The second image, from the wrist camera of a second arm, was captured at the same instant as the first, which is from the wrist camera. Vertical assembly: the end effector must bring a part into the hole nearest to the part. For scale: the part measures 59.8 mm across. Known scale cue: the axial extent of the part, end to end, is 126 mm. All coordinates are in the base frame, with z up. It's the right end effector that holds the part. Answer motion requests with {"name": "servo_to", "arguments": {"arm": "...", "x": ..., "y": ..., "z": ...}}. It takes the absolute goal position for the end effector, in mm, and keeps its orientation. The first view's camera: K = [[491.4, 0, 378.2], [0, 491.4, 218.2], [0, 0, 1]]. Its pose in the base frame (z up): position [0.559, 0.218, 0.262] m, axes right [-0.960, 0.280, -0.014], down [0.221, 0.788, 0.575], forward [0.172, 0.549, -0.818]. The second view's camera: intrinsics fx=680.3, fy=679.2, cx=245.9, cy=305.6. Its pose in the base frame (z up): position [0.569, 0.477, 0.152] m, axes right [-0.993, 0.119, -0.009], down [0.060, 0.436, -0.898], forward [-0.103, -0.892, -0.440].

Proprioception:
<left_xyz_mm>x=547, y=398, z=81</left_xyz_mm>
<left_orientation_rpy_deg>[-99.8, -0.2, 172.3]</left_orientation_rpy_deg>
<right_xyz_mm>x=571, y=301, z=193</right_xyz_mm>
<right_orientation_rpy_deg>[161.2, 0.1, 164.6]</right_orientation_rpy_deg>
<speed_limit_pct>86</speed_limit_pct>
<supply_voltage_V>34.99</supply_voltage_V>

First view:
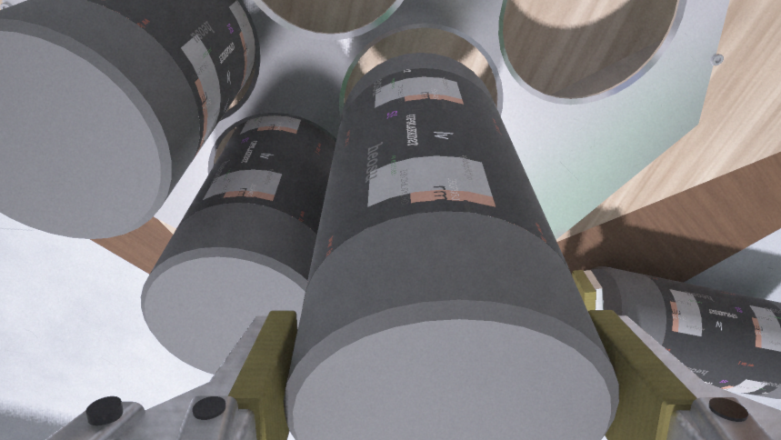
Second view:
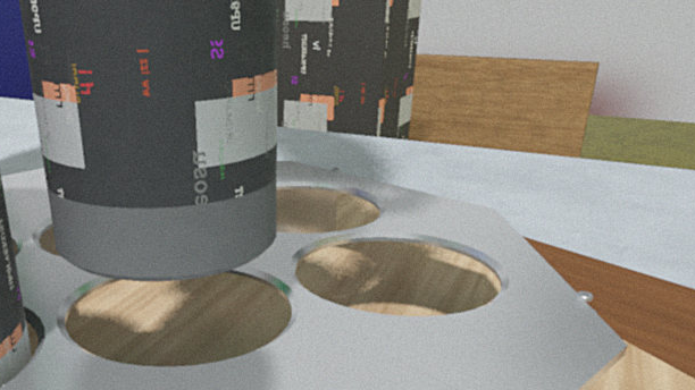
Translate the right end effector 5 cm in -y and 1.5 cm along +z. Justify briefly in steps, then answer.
Now at x=571, y=301, z=193
Move by x=0, y=-50, z=15
x: 571 + 0 = 571
y: 301 - 50 = 251
z: 193 + 15 = 208
Answer: {"name": "servo_to", "arguments": {"arm": "right", "x": 571, "y": 251, "z": 208}}
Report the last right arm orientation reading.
[161.2, 0.1, 164.6]
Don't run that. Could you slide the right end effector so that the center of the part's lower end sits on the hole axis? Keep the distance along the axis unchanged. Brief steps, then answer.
Now at x=571, y=301, z=193
Move by x=-2, y=0, z=0
x: 571 - 2 = 569
y: 301 + 0 = 301
z: 193 + 0 = 193
Answer: {"name": "servo_to", "arguments": {"arm": "right", "x": 569, "y": 301, "z": 193}}
